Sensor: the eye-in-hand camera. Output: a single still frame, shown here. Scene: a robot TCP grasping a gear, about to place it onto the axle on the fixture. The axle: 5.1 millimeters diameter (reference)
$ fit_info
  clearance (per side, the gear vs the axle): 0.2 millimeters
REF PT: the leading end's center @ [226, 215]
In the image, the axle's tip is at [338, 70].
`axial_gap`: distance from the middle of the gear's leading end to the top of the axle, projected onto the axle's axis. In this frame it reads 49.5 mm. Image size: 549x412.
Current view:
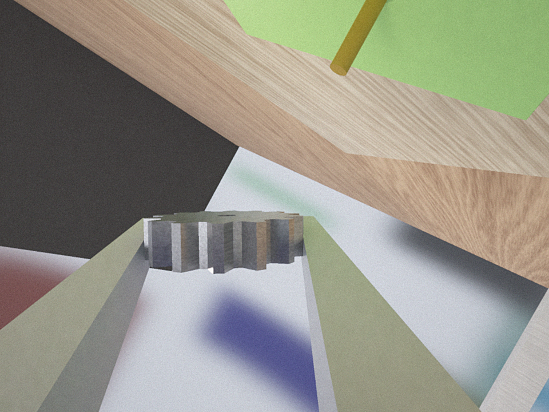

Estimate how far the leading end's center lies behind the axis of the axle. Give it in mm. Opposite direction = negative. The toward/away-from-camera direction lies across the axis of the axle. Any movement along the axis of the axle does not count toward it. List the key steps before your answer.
Leading end at [226, 215], axle at [338, 70]
Gap along the axis ≈ 49.5 mm
Pushed straight on, it lands at [309, 64]
Its miss has a component of 9.7 px away from the viewer
Scale that way ≈ 1.52 px/mm
Offset = 9.7 / 1.52 = 6.4 mm
Answer: 6.4
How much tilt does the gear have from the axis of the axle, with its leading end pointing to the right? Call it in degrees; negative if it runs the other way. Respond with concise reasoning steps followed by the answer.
Leading end at [226, 215]
10 mm back along its center line: [227, 249]
If it were straight, that would be at [210, 245]
The difference has a component of 16.9 px to the right
At about 3.44 px/mm, that's 16.9 / 3.44 = 4.9 mm
Its back end leans asin(4.9 / 10) = 29° that way, so its leading end points to the left
Answer: -29
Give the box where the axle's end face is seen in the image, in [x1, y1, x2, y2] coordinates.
[329, 64, 346, 75]
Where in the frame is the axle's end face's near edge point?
[340, 66]
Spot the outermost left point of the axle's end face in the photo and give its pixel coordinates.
[329, 65]
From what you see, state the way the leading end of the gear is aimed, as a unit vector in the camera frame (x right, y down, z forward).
[-0.01, -1.00, -0.04]
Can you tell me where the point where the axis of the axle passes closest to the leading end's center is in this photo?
[249, 231]
